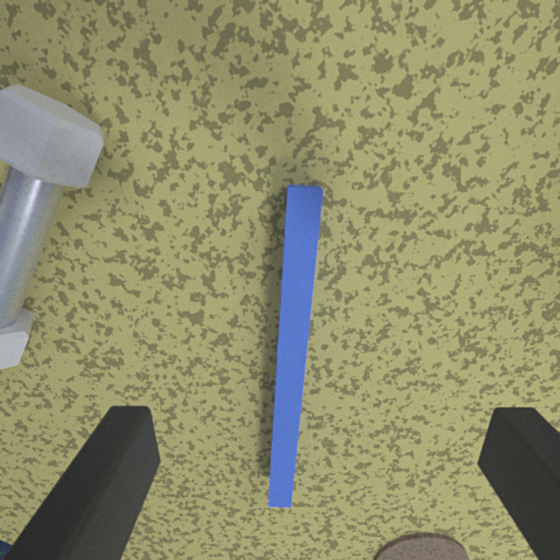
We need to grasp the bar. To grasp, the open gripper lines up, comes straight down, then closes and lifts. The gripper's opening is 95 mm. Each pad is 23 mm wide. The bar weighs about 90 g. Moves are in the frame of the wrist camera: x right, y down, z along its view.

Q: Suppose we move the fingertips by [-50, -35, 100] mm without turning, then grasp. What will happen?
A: A finger hits the bar on the way in.
